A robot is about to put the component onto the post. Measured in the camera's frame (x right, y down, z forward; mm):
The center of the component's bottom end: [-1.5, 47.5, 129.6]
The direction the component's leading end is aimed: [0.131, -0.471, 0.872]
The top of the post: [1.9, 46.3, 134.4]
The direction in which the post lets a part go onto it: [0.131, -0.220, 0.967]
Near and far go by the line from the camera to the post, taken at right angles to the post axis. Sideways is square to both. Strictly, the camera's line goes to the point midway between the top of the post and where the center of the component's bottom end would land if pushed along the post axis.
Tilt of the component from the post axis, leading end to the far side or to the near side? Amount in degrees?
15 deg to the near side
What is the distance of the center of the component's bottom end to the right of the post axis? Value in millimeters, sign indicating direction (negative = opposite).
-2.6
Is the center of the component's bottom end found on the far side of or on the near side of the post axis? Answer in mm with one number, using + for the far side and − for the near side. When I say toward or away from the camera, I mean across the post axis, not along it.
+0.7
